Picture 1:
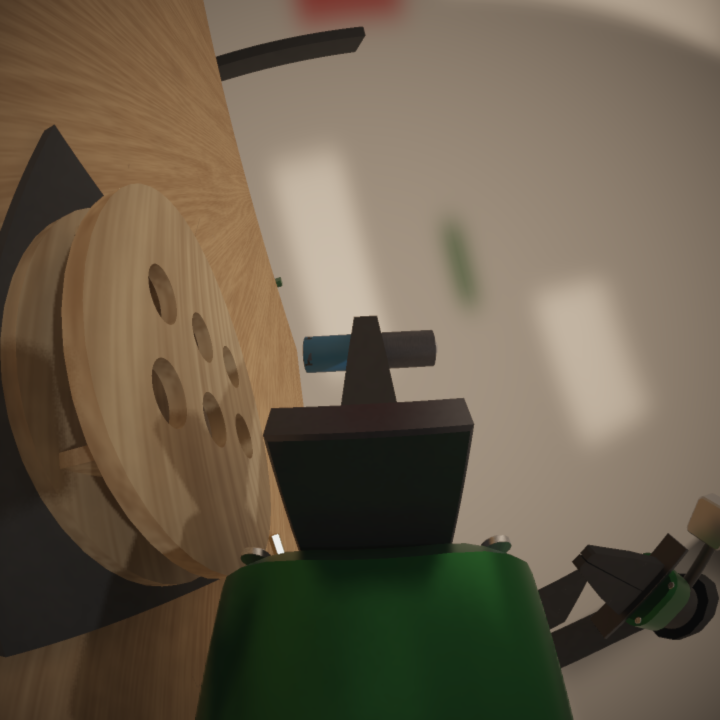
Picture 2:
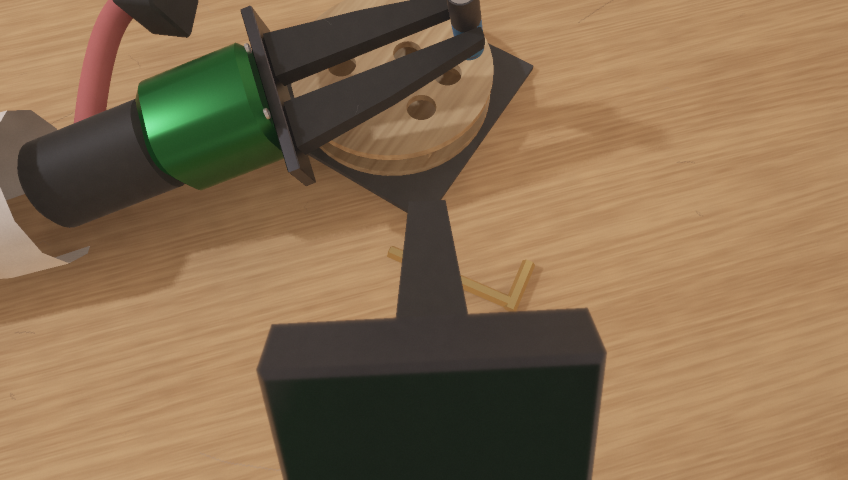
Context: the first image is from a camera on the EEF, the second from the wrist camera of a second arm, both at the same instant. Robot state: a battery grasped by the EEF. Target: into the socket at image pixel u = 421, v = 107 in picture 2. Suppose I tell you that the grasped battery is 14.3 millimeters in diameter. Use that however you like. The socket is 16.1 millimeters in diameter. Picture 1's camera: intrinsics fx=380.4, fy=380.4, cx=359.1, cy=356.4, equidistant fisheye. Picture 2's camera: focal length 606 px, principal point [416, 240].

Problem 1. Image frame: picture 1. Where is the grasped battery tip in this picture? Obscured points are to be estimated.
[305, 355]
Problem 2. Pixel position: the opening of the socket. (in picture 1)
[244, 435]
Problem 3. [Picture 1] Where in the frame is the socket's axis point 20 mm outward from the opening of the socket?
[299, 420]
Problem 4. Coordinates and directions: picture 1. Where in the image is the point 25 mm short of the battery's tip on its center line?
[369, 351]
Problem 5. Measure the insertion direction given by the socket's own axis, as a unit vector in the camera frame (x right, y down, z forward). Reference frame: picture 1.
[-0.96, 0.28, -0.08]
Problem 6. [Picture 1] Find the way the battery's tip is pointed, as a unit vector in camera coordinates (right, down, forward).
[-1.00, 0.06, 0.02]
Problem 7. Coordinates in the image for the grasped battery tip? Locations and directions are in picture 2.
[470, 47]
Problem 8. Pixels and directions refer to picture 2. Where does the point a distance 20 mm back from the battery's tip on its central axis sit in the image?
[467, 26]
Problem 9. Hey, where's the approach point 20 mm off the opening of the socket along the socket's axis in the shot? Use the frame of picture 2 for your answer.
[421, 84]
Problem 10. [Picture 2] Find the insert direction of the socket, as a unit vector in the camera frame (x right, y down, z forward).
[0.02, 0.38, 0.92]
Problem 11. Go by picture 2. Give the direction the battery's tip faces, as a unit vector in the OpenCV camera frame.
[0.16, 0.18, 0.97]
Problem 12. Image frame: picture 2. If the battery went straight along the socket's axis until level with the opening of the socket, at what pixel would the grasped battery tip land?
[467, 81]
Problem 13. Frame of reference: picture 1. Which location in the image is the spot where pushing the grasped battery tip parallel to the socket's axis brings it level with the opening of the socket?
[240, 374]
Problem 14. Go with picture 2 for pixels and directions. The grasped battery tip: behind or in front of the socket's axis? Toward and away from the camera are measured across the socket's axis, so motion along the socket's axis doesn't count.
behind
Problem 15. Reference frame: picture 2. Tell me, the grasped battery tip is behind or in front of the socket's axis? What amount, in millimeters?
18 mm behind
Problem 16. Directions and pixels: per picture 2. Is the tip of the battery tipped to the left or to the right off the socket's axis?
right
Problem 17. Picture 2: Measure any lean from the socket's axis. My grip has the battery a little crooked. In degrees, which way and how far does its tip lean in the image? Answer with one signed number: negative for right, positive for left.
-7.7°
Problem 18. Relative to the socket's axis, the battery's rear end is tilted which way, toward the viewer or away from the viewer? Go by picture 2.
toward
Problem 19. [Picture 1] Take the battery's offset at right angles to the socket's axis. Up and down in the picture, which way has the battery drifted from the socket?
Up
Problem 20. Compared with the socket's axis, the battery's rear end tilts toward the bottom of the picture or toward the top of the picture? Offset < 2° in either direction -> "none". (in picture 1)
down
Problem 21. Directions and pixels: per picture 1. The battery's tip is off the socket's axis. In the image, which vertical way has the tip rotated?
Up
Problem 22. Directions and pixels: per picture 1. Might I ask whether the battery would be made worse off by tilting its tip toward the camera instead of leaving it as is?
No
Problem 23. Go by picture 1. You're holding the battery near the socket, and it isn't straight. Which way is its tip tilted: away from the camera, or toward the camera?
away
